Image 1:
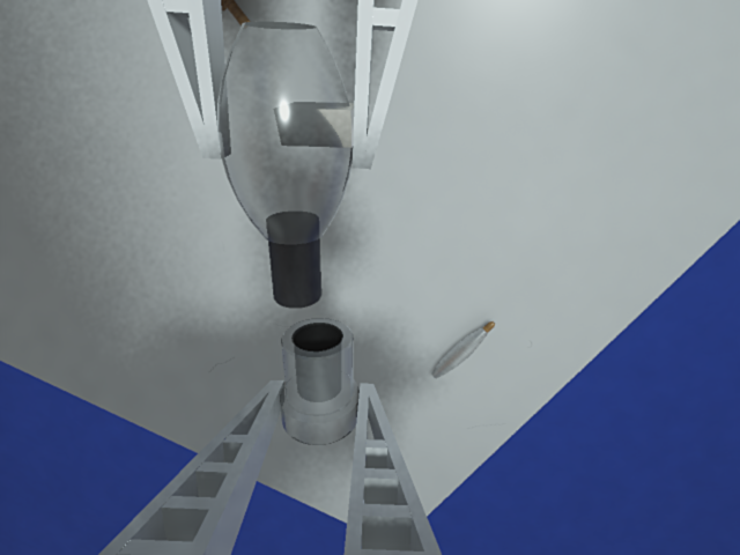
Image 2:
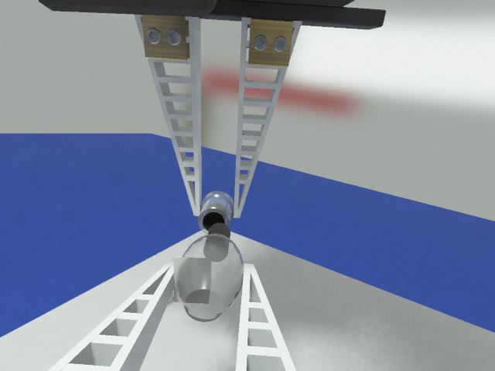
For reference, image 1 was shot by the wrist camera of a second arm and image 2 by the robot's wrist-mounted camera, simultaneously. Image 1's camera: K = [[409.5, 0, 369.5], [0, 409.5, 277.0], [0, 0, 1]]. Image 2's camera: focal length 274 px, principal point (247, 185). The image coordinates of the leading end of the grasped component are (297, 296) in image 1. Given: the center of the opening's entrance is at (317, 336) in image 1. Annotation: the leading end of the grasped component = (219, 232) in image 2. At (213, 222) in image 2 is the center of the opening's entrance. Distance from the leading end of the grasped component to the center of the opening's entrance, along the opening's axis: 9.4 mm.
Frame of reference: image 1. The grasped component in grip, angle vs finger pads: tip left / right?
Right
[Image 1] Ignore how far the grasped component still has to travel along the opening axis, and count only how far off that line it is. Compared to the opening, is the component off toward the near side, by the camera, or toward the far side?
Toward the far side, 1.4 mm.
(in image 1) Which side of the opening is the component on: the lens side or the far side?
the far side
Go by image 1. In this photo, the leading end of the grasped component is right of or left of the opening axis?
Left
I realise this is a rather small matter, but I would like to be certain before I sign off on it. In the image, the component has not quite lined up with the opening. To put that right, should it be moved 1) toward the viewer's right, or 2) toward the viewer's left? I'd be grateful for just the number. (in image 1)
1
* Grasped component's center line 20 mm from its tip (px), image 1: (292, 204)
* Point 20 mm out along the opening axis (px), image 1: (314, 252)
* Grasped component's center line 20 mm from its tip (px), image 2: (215, 254)
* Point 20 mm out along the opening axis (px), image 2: (208, 241)
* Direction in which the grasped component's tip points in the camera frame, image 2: [0.00, -0.28, 0.96]
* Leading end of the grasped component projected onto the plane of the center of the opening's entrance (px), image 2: (221, 224)
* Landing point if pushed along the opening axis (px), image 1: (300, 334)
